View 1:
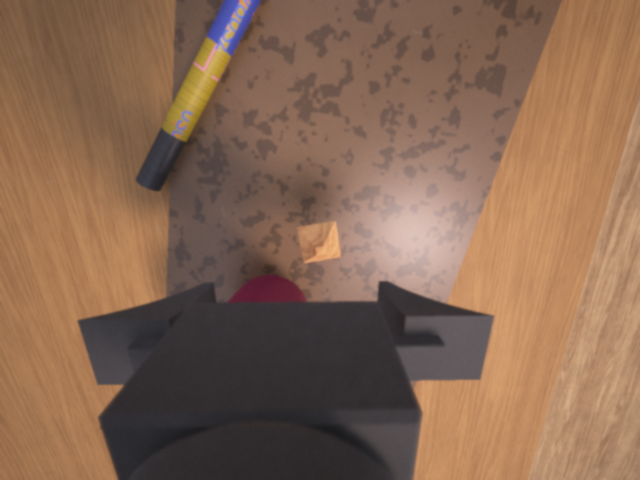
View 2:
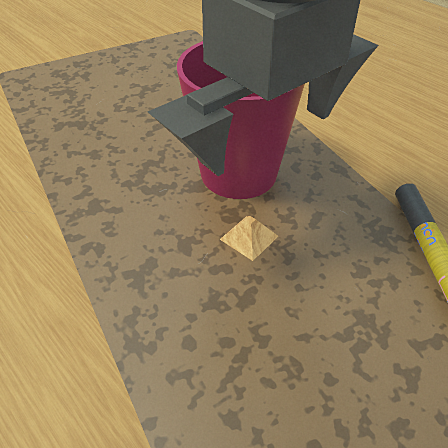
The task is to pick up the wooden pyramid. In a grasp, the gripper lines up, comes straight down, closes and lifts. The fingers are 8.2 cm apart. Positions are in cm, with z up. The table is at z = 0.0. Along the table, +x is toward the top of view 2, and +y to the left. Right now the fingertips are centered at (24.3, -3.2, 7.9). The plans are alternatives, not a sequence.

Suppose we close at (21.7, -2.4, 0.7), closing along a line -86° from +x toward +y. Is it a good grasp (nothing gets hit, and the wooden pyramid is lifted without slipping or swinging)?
No

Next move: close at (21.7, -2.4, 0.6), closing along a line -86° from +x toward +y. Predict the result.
It slips out of the fingers as they lift.
